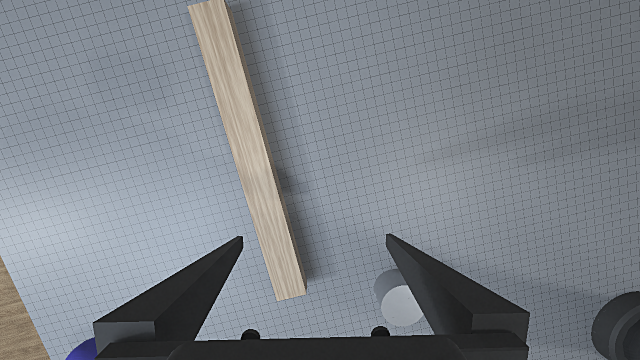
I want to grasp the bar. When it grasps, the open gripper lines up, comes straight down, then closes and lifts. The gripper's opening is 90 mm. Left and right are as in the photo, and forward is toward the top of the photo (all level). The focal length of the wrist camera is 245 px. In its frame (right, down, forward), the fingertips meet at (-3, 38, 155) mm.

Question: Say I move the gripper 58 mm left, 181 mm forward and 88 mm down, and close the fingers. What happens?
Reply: A finger catches its edge, and pushes it aside.

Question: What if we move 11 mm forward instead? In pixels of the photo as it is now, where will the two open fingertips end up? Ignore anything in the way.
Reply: (242, 225) and (386, 223)

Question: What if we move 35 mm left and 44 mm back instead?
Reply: (191, 306) and (329, 303)

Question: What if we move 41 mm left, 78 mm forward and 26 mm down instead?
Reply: (188, 118) and (320, 117)

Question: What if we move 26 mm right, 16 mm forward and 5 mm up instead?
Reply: (282, 219) and (431, 217)

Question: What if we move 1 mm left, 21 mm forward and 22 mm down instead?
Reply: (249, 201) and (376, 199)

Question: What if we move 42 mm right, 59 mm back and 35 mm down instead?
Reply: (311, 293) and (421, 291)

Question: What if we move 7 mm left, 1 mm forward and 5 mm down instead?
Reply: (233, 237) and (372, 235)

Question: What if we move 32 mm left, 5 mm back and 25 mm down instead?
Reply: (209, 235) and (332, 233)
